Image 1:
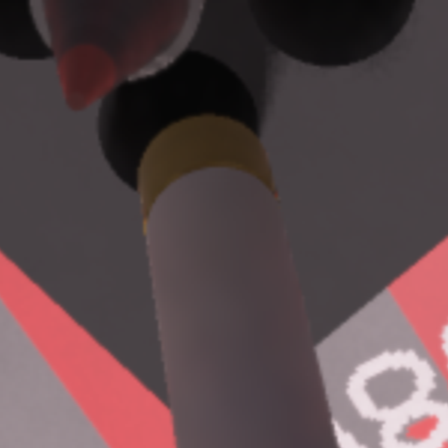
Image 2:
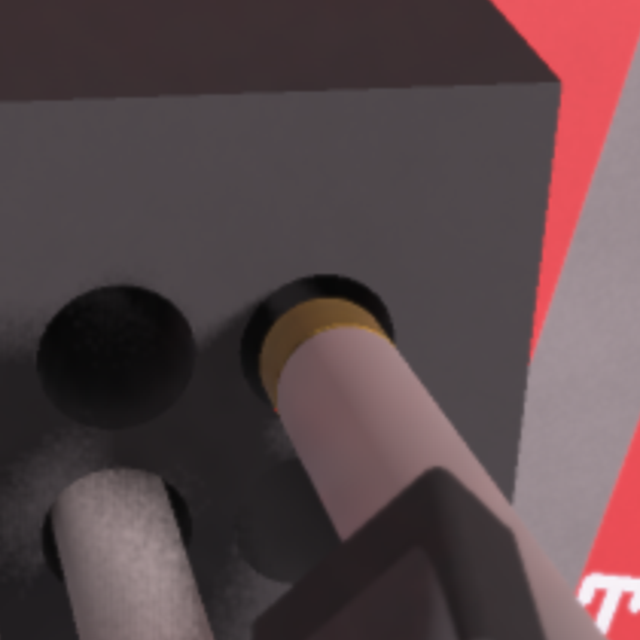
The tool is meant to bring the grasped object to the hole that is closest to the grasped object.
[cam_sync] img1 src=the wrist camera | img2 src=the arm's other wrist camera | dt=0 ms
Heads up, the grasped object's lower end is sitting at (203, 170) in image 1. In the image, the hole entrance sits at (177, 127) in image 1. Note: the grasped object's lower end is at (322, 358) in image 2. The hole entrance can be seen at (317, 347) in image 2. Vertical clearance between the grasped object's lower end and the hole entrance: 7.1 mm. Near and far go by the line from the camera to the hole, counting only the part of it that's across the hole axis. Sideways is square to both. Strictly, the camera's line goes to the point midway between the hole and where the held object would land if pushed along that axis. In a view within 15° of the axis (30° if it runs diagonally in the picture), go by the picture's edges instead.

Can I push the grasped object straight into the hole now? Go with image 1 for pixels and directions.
Not yet. Swing the grasped object's tail end 11° left and 3° toward the camera, pivoting on its leading end. Move the grasped object 2.9 mm left. Then slide it straight in.
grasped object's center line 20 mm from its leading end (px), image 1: (227, 295)
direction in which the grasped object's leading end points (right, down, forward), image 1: [-0.04, -0.63, 0.78]
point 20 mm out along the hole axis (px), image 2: (372, 460)
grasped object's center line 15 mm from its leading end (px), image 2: (355, 413)
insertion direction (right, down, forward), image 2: [-0.20, -0.57, 0.80]
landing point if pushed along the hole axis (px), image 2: (304, 320)
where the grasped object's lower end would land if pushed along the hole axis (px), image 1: (210, 138)
